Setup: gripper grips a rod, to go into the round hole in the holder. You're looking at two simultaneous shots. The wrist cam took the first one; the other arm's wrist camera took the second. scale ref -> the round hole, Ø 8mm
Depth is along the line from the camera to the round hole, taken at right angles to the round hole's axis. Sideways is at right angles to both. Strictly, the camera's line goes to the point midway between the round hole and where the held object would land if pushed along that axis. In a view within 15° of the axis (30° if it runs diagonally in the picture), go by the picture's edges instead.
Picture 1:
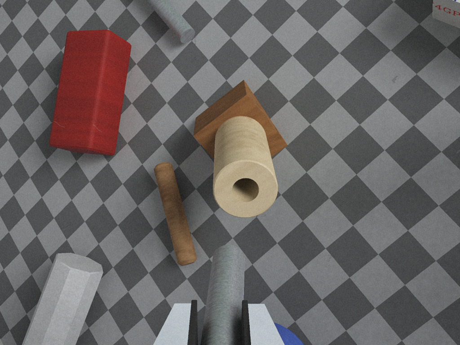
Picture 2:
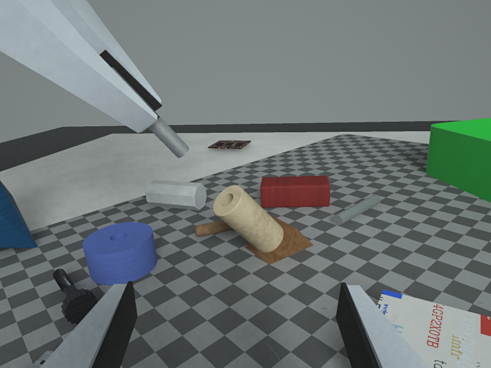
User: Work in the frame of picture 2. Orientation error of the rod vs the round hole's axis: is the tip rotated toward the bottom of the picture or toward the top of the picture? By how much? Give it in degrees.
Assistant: down, 3°
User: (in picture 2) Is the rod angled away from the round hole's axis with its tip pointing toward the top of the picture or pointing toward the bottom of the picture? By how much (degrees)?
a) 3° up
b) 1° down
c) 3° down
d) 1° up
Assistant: c
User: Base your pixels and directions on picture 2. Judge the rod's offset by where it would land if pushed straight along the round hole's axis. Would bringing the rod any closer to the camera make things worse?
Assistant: No
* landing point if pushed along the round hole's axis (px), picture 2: (227, 192)
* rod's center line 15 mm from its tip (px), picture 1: (225, 301)
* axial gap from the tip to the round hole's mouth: 34.2 mm
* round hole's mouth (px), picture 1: (245, 190)
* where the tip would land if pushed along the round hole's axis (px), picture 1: (227, 190)
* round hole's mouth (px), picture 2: (227, 199)
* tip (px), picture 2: (183, 152)
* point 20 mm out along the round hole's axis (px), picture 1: (248, 225)
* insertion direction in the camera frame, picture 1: [-0.01, -0.42, 0.91]
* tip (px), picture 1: (228, 258)
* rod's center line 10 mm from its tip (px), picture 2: (168, 137)
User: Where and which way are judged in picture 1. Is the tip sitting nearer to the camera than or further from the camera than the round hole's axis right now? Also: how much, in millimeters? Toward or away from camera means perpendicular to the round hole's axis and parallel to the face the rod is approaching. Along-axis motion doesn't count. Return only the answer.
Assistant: nearer, 0.4 mm
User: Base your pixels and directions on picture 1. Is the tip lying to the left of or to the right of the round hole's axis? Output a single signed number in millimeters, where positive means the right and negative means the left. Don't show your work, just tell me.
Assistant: -5.3
